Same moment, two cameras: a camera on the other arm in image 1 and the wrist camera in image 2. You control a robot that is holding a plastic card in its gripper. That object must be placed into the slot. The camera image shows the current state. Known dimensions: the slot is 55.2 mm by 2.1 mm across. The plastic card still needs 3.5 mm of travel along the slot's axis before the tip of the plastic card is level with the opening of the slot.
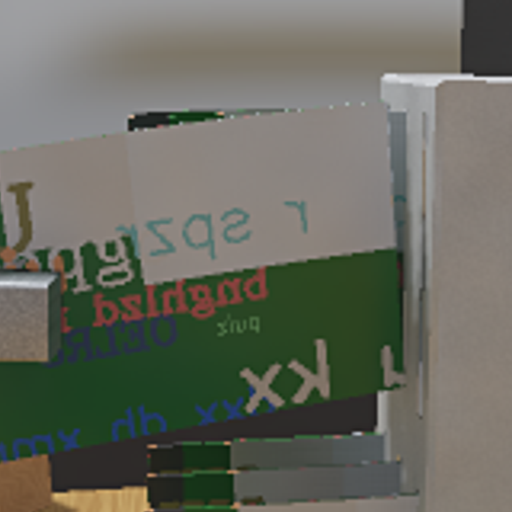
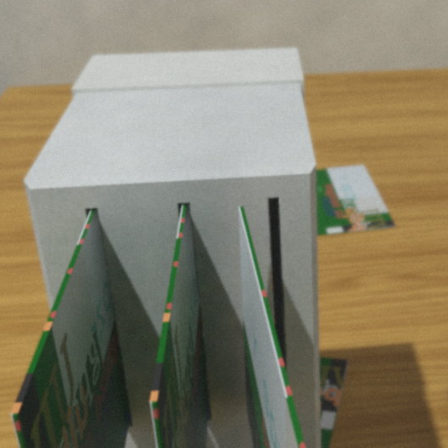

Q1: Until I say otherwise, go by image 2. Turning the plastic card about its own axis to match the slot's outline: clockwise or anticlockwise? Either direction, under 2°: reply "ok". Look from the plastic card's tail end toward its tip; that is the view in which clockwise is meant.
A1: ok

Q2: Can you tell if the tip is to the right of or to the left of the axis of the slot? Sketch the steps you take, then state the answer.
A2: Tip at x=244, y=316, slot at x=278, y=313
Gap along the axis ≈ 3.5 mm
Pushed straight in, it lands at x=245, y=305
Its miss has a component of 33.7 px to the left
Scale that way ≈ 4.81 px/mm
Offset = 33.7 / 4.81 = 7.0 mm
=> left

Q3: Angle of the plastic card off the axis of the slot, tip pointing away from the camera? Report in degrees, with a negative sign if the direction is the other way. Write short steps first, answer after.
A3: If it were straight, the plastic card would be seen about 37° from end-on
It's seen about 43° from end-on
Its tail end leans 43 - 37 = 6° further from the camera, so its tip points nearer to the camera
=> -6

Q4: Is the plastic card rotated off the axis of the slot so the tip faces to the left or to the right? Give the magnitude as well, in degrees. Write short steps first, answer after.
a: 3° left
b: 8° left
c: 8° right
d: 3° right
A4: Tip at x=244, y=316
30 mm back along its center line: x=270, y=436
If it were straight, that would be at x=244, y=428
The difference has a component of 25.5 px to the right
At about 6.02 px/mm, that's 25.5 / 6.02 = 4.2 mm
Its tail end leans asin(4.2 / 30) = 8° that way, so its tip points to the left
=> b

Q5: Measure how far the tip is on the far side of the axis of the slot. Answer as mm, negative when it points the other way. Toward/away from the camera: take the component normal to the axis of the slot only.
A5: -2.5

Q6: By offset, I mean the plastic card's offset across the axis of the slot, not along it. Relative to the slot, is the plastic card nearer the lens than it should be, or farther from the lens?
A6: Nearer
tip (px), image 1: x=395, y=248
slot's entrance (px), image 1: x=422, y=269
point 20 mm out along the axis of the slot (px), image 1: x=309, y=272
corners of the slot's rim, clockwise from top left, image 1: x=424, y=115, x=426, y=116, x=420, y=416, x=417, y=412
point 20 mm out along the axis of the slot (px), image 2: x=283, y=380
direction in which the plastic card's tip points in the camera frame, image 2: [-0.25, -0.47, 0.84]
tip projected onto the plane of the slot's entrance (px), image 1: x=414, y=247

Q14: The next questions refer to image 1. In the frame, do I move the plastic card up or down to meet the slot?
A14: down

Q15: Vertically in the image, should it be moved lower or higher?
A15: Lower
